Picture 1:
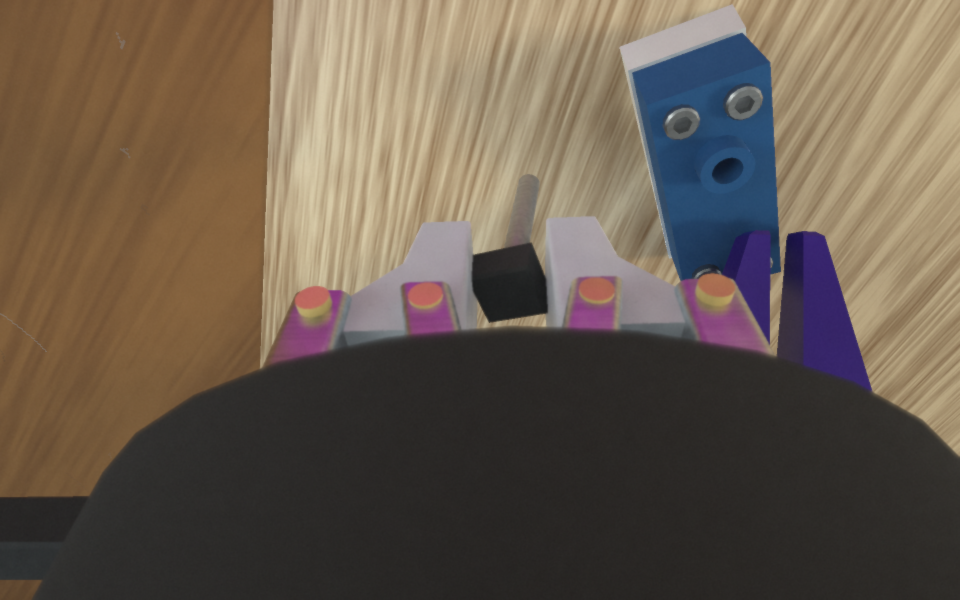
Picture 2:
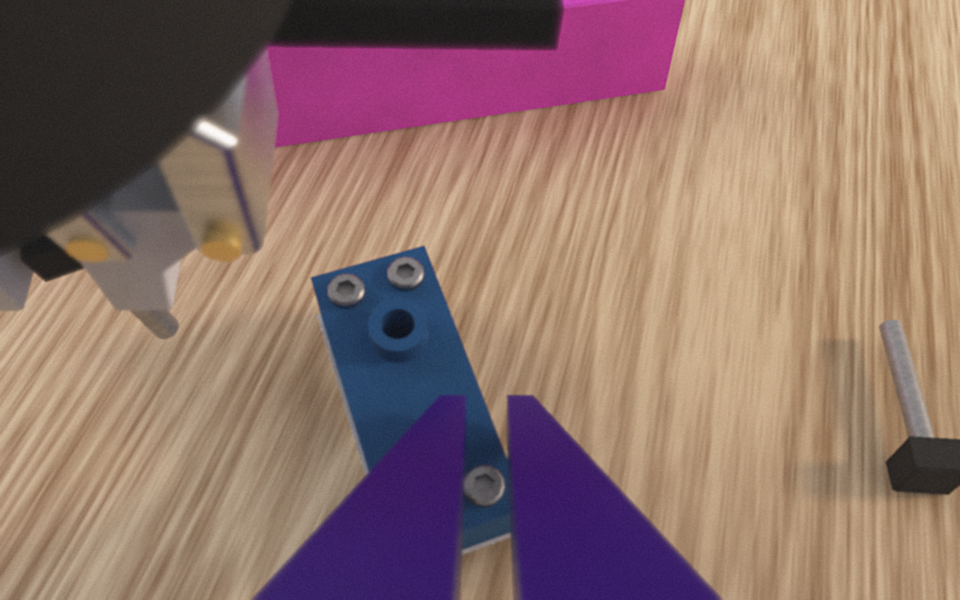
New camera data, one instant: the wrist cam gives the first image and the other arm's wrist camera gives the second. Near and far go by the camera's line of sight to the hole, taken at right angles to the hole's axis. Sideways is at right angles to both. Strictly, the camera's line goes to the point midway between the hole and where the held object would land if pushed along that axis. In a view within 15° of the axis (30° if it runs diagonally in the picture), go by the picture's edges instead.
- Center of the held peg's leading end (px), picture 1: [529, 183]
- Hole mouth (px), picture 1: [727, 171]
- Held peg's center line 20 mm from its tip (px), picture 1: [517, 243]
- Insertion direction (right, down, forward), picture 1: [0.02, -0.68, 0.73]
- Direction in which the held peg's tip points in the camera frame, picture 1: [0.16, -0.68, 0.72]
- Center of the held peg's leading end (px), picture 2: [166, 327]
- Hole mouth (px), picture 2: [397, 324]
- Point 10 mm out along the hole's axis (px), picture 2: [395, 296]
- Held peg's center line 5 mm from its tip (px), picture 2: [153, 314]
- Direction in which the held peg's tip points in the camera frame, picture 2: [0.10, 0.47, 0.88]
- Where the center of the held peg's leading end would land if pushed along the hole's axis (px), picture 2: [167, 329]
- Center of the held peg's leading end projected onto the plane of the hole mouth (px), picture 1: [528, 182]
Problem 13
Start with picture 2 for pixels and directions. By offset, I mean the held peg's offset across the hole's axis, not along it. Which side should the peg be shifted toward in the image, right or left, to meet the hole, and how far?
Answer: Right, 37 mm
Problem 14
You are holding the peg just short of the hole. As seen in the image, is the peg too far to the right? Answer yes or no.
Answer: No
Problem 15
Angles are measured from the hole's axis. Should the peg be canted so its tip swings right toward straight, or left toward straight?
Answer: Left
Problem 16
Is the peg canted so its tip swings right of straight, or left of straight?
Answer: Right
